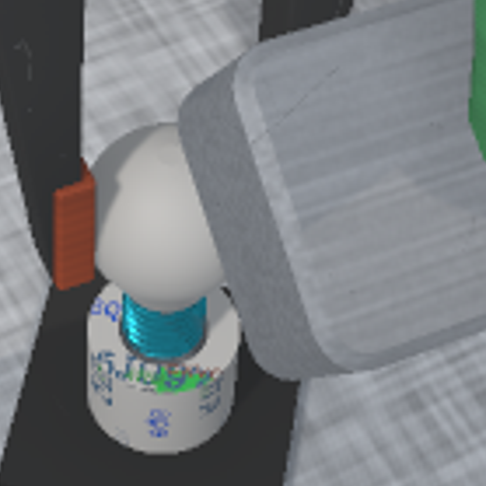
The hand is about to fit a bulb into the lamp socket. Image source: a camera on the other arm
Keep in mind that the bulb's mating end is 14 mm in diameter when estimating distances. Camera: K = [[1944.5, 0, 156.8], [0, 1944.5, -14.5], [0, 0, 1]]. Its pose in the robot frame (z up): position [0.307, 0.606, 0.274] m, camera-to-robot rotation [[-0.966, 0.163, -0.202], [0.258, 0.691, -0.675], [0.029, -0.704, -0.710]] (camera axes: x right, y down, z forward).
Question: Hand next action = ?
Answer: It's lined up and straight, so guide it straight in.
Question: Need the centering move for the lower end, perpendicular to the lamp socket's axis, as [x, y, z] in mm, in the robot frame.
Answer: [0.0, 0.2, 0.0]
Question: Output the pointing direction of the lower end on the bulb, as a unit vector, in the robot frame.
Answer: [-0.01, 0.00, -1.00]
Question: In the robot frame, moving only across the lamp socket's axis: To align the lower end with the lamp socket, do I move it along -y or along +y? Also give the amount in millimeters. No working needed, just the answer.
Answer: +y, 0.2 mm
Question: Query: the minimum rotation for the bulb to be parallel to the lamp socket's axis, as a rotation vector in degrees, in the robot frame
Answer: [0, 0, 0]
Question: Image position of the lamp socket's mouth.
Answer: [163, 328]
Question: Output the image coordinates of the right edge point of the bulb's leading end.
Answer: [203, 328]
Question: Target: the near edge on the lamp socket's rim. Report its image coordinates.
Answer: [161, 366]
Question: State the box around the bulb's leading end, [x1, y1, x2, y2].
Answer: [123, 293, 203, 360]
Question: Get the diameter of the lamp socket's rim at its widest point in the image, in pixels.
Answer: 90 px
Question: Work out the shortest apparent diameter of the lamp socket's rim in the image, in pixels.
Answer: 75 px
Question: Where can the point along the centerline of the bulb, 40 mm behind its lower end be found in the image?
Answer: [169, 175]
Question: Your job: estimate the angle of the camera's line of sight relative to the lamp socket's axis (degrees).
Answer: 34.8°
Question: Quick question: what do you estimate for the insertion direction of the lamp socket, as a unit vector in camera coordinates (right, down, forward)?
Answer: [-0.03, 0.70, 0.71]
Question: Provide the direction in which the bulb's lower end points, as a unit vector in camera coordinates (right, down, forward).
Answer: [-0.02, 0.70, 0.71]
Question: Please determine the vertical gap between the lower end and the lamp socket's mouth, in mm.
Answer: 0.2 mm
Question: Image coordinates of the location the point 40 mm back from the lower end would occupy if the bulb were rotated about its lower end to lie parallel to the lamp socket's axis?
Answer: [171, 175]
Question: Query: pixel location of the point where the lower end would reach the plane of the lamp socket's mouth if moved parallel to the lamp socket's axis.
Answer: [163, 327]
